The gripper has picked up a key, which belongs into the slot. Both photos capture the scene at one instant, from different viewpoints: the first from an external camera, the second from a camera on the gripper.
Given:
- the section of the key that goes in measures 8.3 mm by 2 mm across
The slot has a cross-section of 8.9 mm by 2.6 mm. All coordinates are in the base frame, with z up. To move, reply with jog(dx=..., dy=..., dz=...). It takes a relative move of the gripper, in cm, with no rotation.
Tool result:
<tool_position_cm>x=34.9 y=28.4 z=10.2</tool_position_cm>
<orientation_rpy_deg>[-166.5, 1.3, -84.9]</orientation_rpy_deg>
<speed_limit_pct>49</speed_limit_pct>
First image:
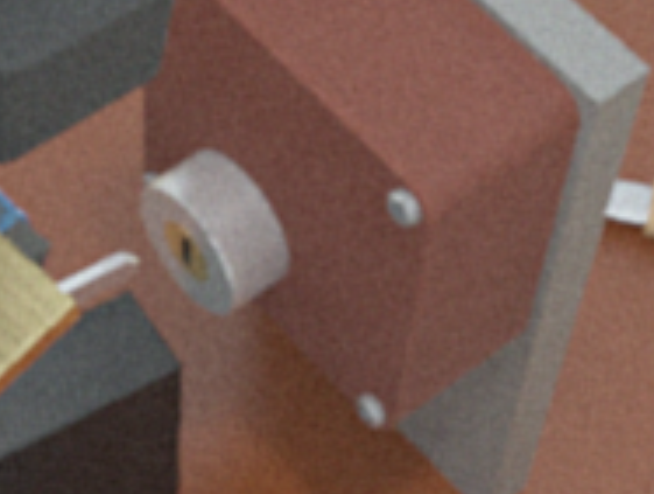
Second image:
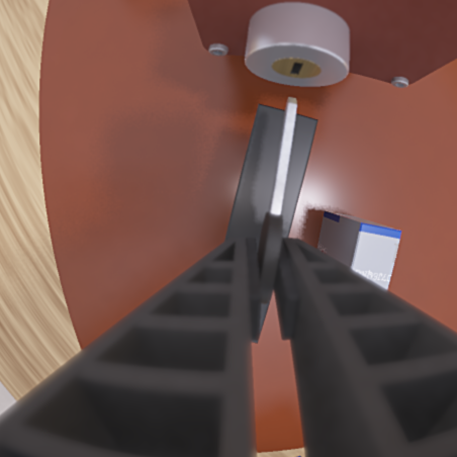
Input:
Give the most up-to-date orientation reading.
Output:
[-166.5, 1.3, -84.9]
